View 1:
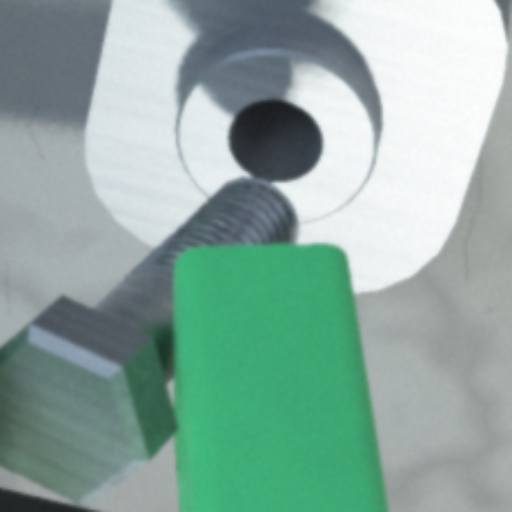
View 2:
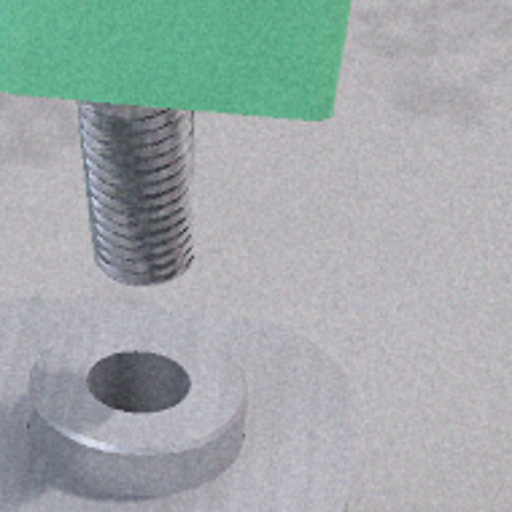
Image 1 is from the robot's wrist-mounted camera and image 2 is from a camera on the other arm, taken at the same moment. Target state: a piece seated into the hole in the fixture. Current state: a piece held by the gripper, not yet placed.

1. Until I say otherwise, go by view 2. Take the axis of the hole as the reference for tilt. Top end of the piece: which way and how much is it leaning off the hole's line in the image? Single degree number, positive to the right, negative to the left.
-5°

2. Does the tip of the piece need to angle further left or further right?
Further left

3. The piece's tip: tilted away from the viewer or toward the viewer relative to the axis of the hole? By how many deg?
17° away

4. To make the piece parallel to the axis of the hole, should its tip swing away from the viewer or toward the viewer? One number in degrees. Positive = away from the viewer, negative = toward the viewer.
-17
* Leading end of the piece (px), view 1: (256, 220)
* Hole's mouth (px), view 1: (275, 141)
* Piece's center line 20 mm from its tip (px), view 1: (149, 326)
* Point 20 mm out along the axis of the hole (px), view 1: (243, 273)
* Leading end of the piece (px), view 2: (145, 249)
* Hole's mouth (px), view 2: (138, 381)
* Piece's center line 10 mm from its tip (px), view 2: (138, 155)
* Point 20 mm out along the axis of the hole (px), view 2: (151, 159)
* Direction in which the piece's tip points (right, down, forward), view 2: [0.06, 0.61, 0.79]
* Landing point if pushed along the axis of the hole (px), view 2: (138, 381)
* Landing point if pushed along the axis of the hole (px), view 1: (275, 141)
